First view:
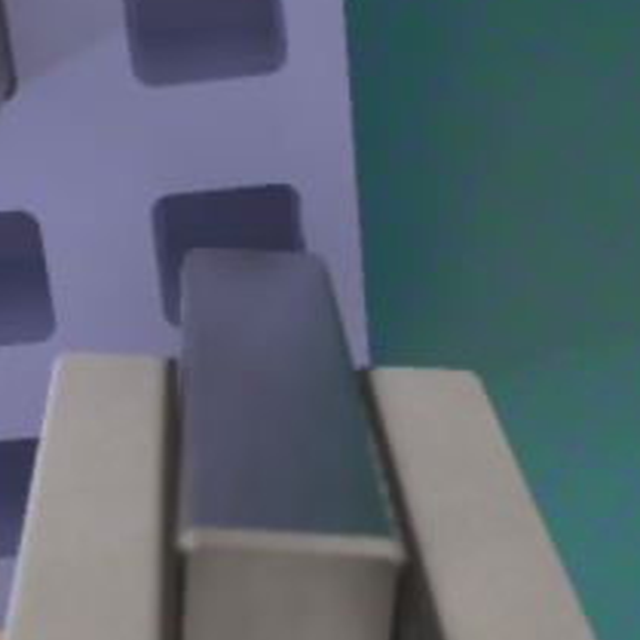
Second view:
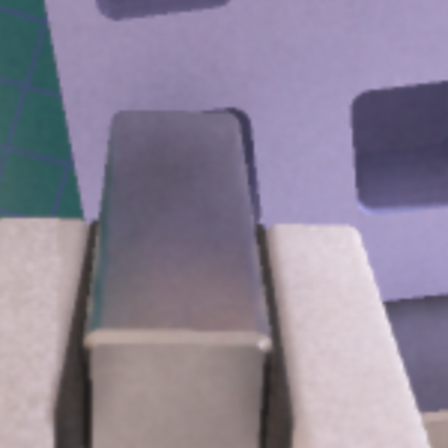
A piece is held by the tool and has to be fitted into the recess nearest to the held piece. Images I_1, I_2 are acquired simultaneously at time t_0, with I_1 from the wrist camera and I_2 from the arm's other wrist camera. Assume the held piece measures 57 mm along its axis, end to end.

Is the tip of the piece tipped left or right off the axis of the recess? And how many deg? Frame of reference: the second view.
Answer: Left, 1°
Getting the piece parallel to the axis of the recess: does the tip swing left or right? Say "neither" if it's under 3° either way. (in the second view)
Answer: neither
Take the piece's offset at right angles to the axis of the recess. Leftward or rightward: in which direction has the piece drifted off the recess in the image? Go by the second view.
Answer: Leftward
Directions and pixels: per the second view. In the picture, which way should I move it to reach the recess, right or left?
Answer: right
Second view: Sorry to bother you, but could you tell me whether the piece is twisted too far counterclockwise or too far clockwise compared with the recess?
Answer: Clockwise
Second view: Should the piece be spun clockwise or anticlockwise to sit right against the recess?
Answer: anticlockwise
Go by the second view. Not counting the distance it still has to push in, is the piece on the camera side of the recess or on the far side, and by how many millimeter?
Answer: On the camera side, 3.7 mm.
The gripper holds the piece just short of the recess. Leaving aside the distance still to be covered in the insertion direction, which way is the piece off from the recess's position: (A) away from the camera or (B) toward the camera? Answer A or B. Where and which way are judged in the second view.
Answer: B
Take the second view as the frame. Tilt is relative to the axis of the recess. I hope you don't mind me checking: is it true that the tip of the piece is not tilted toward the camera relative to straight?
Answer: No
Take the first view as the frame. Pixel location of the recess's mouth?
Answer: (231, 257)
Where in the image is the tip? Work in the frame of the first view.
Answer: (251, 313)
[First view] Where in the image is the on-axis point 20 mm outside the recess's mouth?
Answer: (238, 337)
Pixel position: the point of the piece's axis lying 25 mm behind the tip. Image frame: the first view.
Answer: (262, 420)
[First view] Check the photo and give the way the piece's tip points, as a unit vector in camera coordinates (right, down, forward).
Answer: [0.06, -0.28, 0.96]
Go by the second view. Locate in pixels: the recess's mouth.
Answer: (190, 176)
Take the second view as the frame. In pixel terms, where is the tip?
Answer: (174, 169)
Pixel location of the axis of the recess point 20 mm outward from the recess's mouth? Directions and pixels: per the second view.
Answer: (191, 232)
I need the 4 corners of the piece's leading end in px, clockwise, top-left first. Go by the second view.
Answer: (117, 113), (233, 116), (228, 221), (117, 219)
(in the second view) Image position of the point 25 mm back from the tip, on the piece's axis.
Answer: (174, 254)
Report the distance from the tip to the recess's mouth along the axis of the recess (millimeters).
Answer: 7.3 mm
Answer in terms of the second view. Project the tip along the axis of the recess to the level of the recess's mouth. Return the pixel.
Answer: (174, 151)
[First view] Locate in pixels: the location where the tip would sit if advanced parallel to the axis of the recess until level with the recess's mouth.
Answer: (248, 286)
